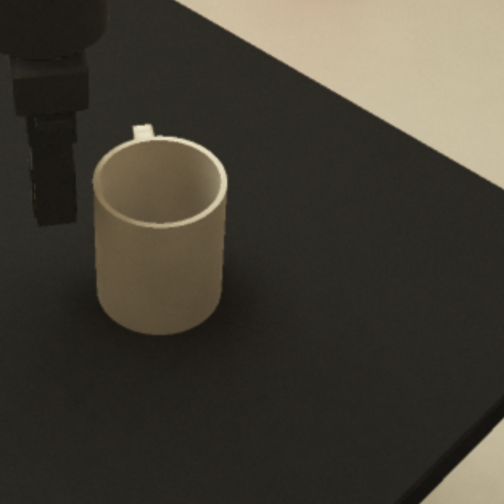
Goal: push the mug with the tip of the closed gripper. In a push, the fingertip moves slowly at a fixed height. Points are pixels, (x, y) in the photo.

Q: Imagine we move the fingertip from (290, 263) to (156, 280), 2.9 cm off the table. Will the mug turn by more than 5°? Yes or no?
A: Yes
